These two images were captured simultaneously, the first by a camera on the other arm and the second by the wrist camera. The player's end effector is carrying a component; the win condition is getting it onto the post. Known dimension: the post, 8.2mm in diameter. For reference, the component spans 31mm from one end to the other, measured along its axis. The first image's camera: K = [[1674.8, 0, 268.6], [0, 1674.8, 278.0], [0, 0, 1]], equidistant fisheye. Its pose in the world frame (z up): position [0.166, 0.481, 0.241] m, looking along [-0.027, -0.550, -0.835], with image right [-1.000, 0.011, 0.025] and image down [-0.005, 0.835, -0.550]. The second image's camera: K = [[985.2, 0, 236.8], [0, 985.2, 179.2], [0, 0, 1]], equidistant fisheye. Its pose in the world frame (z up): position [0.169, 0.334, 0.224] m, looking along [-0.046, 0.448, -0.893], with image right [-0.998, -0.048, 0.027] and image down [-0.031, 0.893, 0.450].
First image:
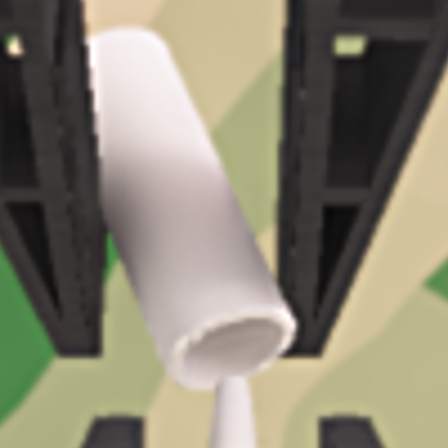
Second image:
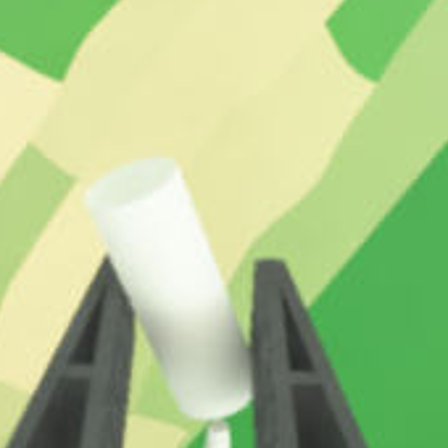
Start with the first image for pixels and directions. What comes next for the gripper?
Swing the component's back end 21° right, pivoting on its leading end. Move the component 2.0 mm towards the camera. Then guide it straight on.
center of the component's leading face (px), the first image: (232, 351)
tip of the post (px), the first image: (232, 384)
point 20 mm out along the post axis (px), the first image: (232, 175)
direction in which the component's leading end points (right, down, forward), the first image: [0.36, 0.78, -0.51]
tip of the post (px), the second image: (218, 426)
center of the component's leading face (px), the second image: (219, 391)
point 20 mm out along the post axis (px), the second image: (224, 296)
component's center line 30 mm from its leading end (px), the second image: (134, 190)
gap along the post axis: 4.1 mm
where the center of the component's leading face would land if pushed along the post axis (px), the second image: (218, 416)
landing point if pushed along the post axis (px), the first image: (232, 396)
